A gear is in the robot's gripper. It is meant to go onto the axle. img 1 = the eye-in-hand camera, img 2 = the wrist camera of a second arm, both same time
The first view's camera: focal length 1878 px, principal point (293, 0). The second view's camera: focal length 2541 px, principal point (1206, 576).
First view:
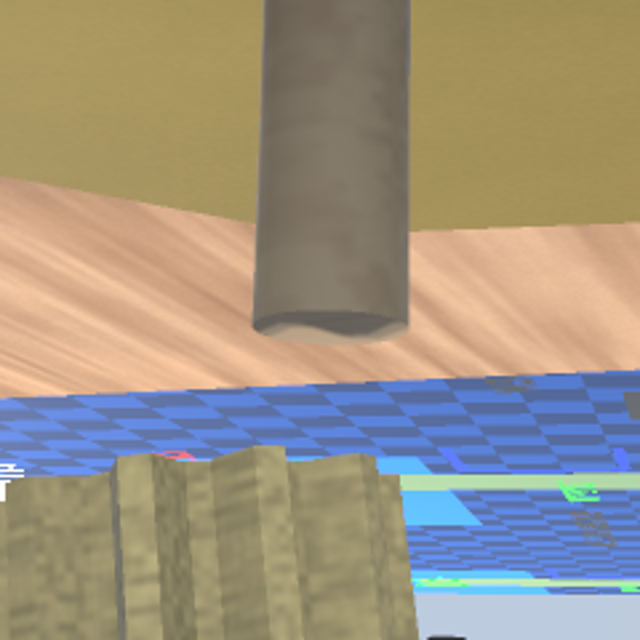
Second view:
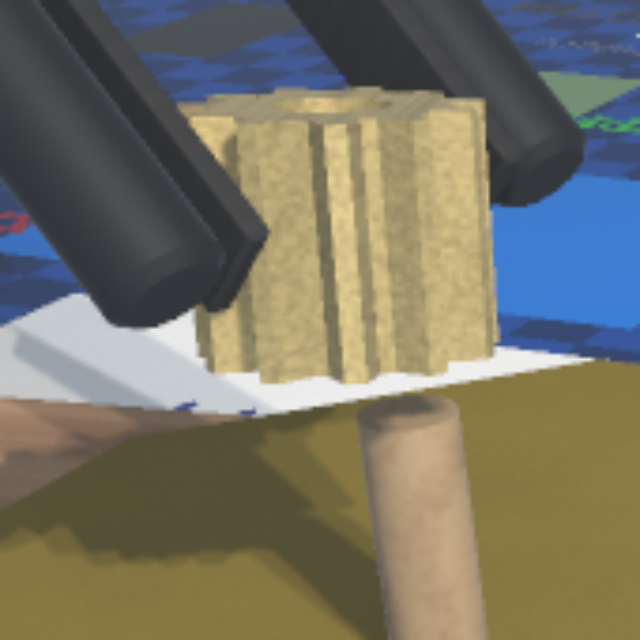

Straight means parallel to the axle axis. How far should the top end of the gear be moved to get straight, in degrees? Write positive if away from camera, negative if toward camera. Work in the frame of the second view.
-7°
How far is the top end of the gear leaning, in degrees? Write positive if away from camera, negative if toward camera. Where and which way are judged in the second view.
+7°
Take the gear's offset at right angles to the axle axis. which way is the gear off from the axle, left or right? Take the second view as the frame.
left
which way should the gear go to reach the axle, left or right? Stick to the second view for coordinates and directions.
right
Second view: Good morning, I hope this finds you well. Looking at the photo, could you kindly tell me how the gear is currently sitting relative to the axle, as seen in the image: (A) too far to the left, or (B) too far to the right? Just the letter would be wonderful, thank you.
A
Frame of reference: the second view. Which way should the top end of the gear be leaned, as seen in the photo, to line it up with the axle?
Left
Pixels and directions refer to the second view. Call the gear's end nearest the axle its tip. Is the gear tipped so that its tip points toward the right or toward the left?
Its tip points toward the left.
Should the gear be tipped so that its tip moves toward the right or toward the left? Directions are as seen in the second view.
Its tip should move toward the right.
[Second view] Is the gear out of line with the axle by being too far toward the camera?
Yes
